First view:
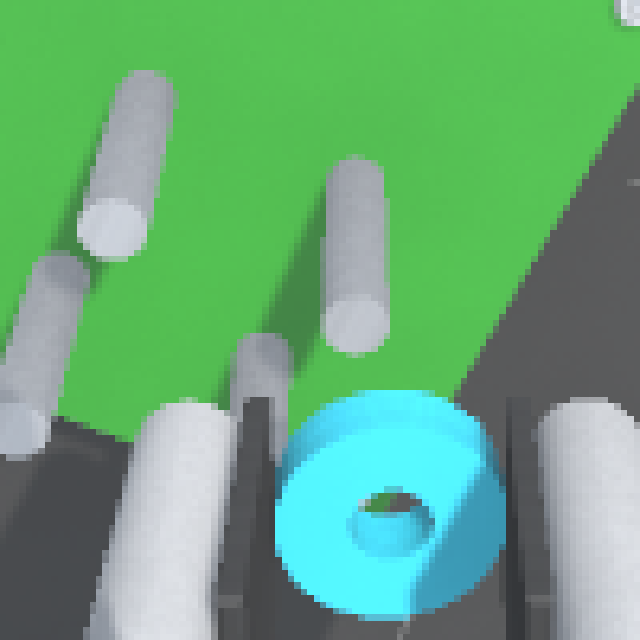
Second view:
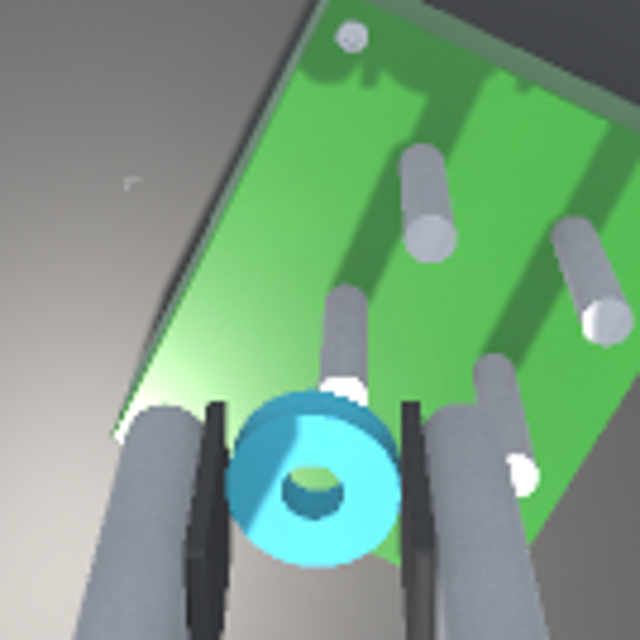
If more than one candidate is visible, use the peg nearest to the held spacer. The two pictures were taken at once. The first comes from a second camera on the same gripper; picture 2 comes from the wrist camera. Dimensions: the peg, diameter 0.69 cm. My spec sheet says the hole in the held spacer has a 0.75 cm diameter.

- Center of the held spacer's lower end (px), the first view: (387, 482)
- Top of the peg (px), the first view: (356, 325)
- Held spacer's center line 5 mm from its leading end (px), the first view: (391, 520)
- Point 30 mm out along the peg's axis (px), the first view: (357, 534)
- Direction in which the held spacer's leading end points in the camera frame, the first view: [-0.06, -0.35, 0.93]
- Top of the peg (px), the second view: (342, 398)
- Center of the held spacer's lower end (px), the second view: (316, 463)
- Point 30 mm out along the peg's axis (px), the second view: (336, 538)
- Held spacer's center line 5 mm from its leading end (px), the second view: (312, 489)
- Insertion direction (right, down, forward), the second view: [0.05, -0.26, 0.96]
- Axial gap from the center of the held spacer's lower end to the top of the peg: 20 mm
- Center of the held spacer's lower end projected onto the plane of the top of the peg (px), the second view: (322, 378)
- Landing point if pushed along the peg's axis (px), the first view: (383, 349)
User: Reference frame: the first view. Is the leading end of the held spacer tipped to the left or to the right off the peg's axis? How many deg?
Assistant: 2 degrees left
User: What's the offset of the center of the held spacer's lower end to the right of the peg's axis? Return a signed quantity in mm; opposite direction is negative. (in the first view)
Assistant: 3
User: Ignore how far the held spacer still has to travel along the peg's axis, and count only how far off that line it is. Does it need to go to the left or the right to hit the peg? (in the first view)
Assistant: left
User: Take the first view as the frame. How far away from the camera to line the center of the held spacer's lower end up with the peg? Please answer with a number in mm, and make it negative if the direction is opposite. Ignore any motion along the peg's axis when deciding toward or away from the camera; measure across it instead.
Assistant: -3
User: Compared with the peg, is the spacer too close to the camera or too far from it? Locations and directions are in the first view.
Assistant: Too far
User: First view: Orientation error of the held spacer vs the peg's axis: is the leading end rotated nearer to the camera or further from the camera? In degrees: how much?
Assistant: 1 degree further
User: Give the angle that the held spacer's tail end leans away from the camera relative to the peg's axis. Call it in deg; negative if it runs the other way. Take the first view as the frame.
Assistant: -1
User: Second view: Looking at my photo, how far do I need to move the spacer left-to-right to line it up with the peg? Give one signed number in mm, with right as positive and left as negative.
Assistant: +3 mm
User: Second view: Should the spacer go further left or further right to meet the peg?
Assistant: right
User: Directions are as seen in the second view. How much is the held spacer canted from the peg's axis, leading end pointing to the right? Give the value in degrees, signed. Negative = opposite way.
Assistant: 2
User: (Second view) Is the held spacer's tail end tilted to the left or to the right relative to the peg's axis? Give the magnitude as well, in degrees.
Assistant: 2 degrees left
